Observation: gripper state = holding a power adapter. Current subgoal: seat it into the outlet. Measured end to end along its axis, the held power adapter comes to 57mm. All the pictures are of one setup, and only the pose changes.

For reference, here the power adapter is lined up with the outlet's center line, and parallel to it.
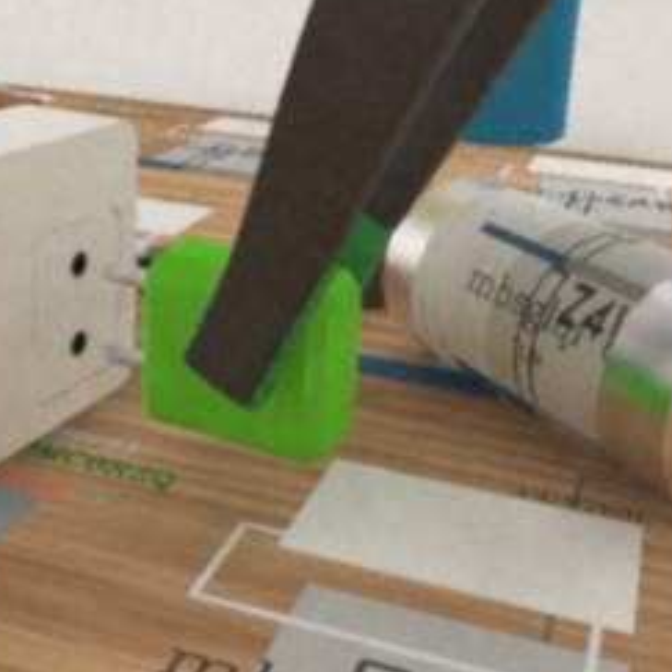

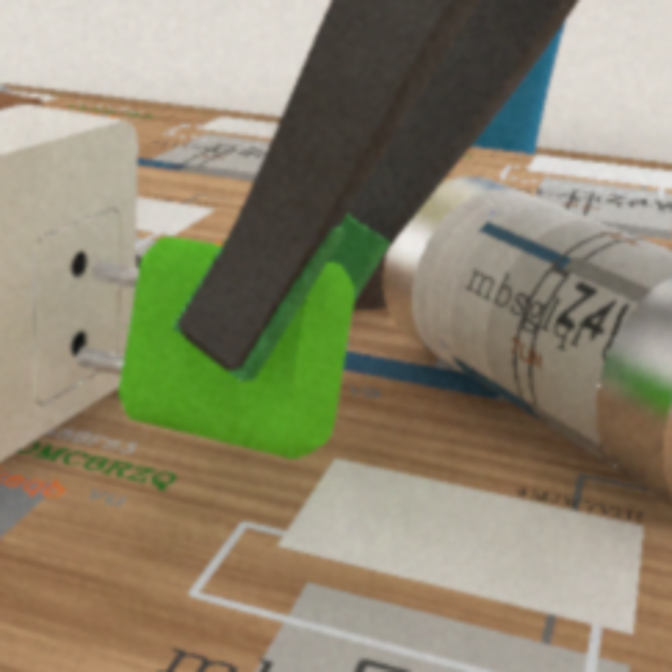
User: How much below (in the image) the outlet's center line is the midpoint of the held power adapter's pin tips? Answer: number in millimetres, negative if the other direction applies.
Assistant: 1.4

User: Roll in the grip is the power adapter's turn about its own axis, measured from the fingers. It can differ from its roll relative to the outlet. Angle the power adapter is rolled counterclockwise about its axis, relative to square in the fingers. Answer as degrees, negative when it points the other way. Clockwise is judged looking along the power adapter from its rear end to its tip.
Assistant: 0.0

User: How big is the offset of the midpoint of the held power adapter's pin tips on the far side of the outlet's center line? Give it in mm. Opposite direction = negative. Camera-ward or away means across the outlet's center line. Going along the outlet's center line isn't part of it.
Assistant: -5.0

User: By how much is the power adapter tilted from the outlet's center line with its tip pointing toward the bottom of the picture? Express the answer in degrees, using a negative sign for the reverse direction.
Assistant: 2.4

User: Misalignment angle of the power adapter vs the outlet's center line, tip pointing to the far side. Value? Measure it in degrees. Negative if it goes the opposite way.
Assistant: -1.7
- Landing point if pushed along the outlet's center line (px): (65, 307)

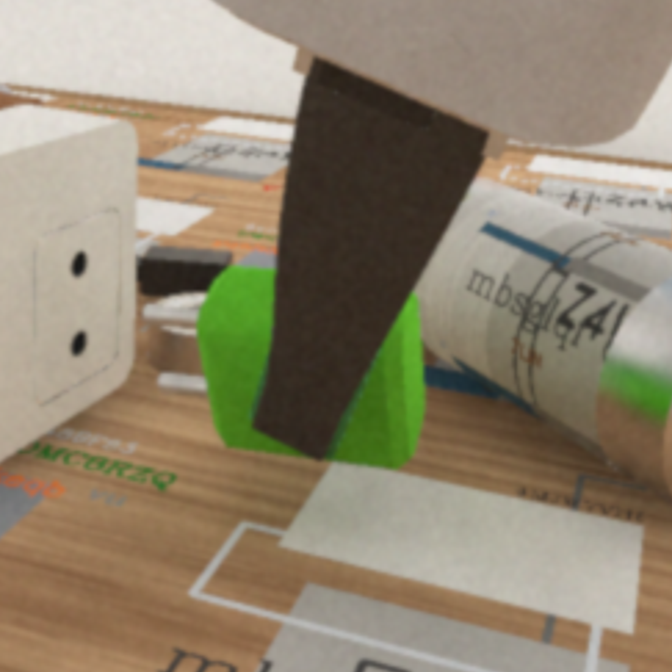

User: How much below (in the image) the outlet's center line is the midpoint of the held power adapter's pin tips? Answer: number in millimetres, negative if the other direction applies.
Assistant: 5.4

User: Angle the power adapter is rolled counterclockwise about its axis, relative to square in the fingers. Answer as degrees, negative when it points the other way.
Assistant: -9.0

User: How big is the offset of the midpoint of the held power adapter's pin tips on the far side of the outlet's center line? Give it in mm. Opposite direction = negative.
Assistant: -0.7

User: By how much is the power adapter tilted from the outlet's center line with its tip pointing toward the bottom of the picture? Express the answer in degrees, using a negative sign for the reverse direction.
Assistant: 7.6

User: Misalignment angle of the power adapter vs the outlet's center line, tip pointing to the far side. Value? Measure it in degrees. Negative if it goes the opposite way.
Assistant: -6.6
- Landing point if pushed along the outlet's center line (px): (70, 327)

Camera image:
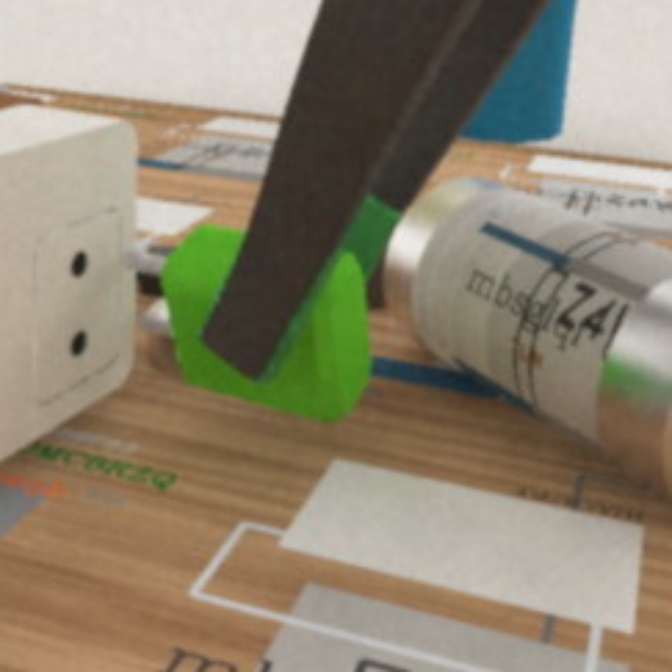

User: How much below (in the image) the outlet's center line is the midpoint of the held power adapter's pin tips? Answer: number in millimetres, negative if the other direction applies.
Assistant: -6.2

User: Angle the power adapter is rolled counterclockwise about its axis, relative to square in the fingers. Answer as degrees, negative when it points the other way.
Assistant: 20.7

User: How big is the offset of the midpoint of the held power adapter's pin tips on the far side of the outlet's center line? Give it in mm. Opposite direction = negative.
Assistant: 18.6

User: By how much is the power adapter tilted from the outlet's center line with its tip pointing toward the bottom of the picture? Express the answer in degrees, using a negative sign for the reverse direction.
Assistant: 0.0

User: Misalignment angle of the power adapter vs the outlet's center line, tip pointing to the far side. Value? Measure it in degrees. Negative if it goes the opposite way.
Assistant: 0.0
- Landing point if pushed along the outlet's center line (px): (128, 288)

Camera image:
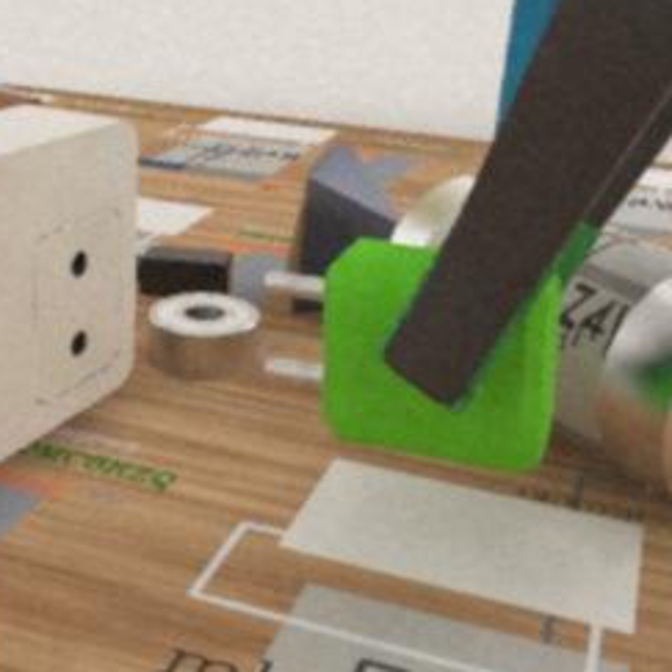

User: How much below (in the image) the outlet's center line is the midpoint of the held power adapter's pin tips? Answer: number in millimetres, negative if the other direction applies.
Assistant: -5.2

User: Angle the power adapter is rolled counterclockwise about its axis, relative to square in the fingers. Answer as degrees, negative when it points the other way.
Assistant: 10.3

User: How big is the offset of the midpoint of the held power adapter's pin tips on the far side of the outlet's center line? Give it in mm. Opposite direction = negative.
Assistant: -4.0

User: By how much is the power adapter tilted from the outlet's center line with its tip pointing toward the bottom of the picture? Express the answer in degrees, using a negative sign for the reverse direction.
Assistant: 4.2

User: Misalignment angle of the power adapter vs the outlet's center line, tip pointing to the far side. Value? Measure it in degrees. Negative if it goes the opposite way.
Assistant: -3.7
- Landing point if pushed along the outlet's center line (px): (75, 279)

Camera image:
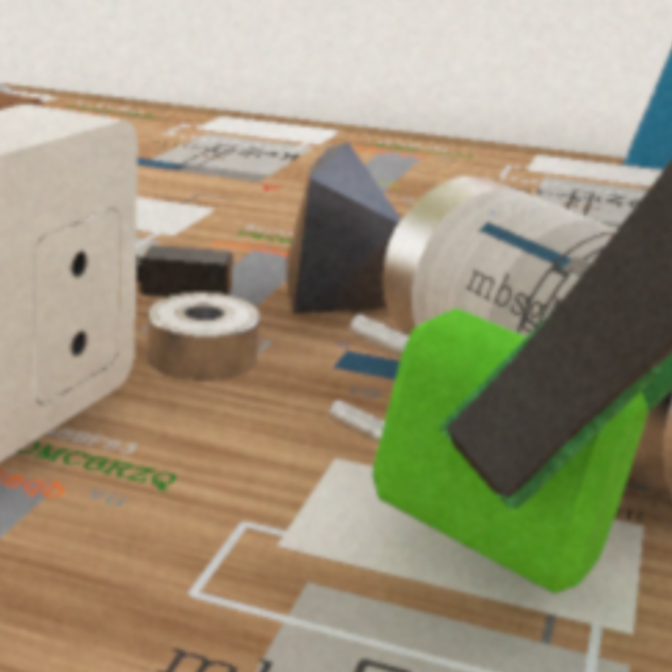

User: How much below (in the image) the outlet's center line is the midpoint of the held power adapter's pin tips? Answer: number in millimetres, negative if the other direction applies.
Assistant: -0.7

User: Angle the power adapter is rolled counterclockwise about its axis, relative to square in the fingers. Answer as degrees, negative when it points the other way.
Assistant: 12.2

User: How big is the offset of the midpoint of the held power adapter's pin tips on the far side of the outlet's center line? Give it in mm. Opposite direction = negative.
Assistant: 1.8

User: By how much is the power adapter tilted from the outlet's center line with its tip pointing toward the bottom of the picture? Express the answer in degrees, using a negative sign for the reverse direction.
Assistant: -10.5

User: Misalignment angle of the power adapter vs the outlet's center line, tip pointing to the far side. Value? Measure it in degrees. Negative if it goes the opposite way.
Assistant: 3.9
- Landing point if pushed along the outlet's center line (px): (84, 302)
